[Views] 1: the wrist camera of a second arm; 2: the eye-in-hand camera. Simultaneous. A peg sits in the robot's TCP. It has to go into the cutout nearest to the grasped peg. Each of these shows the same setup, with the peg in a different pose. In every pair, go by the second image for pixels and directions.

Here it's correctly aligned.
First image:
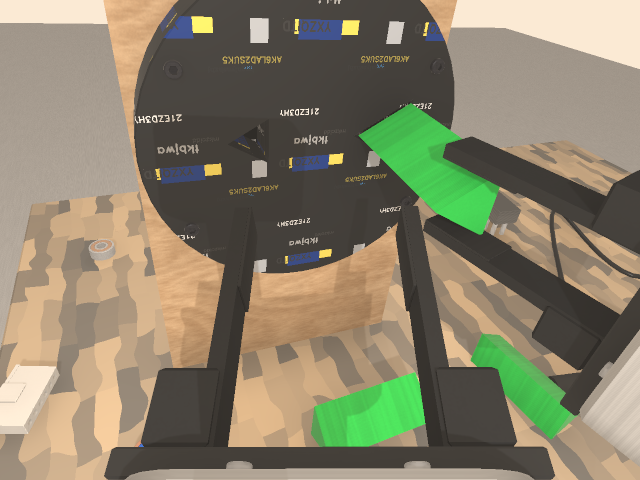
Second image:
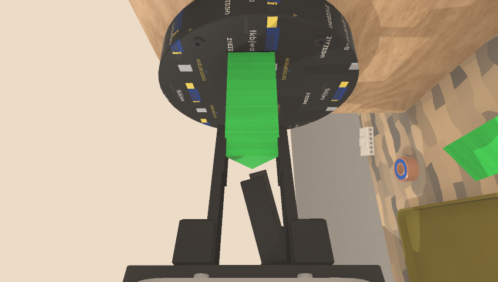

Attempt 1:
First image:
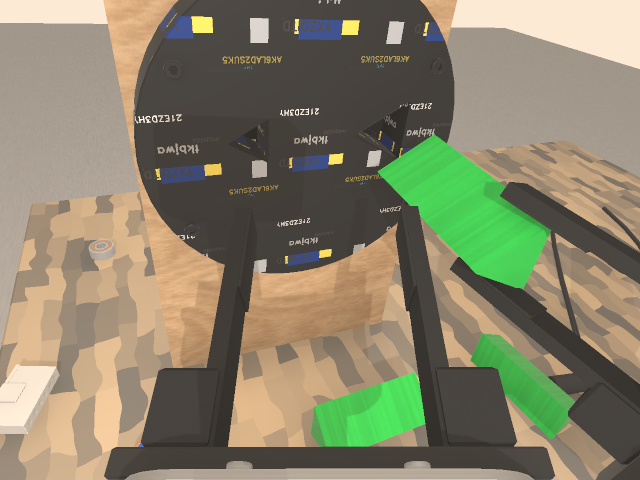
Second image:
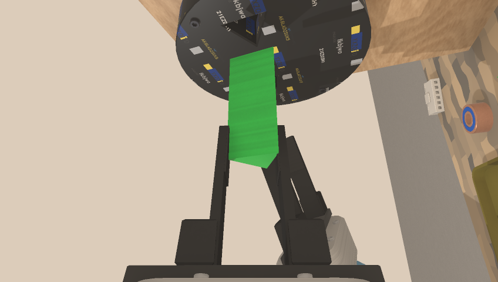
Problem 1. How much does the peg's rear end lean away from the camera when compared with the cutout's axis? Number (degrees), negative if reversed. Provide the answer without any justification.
-2
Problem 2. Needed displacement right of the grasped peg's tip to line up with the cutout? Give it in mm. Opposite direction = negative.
-4.8
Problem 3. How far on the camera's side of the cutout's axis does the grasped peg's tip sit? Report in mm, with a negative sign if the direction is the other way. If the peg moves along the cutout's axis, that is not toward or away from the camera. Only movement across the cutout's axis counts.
-0.7
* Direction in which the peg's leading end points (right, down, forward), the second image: [0.00, -0.93, 0.38]

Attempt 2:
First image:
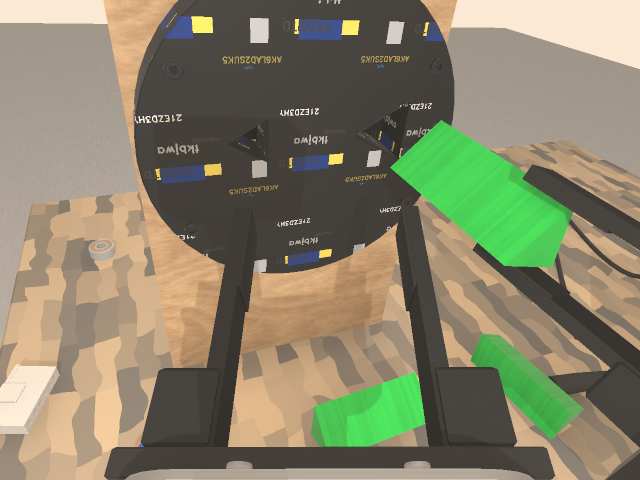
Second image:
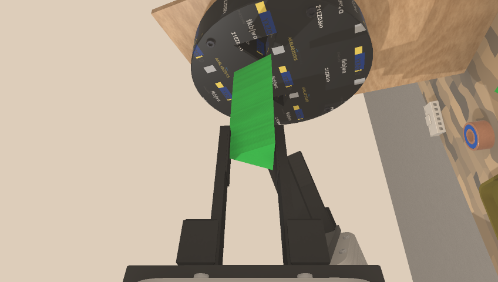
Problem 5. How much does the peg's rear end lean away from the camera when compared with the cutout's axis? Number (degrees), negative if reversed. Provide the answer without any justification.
-6
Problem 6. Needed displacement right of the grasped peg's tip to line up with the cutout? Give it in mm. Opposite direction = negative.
1.0
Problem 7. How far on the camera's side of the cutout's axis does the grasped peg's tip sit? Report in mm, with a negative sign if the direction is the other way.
3.1
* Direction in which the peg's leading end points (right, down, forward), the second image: [0.02, -0.83, 0.55]

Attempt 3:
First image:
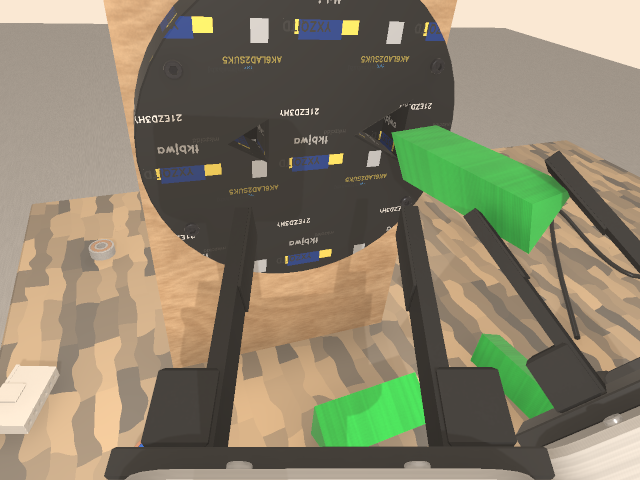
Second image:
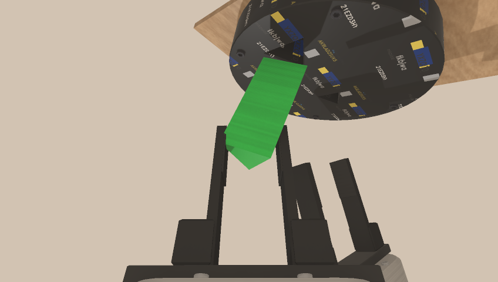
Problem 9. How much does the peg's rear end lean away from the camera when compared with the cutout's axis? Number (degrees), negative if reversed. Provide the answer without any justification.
-11
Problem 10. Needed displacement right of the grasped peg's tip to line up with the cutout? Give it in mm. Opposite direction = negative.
1.8
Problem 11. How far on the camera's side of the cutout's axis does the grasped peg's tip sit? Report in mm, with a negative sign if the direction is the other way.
2.2
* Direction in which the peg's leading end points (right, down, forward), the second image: [0.37, -0.82, 0.44]
